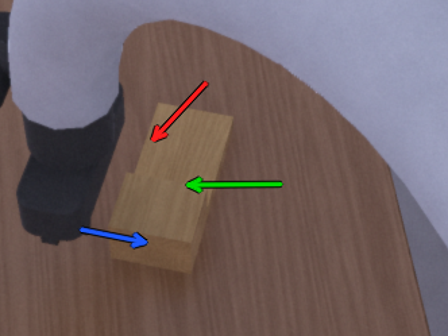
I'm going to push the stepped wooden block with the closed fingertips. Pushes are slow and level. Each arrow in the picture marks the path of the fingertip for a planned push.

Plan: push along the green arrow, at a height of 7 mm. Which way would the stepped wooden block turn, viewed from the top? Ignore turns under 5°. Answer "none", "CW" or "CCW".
CCW

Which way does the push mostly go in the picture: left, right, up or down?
left

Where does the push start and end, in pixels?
From [280, 184] to [189, 184]
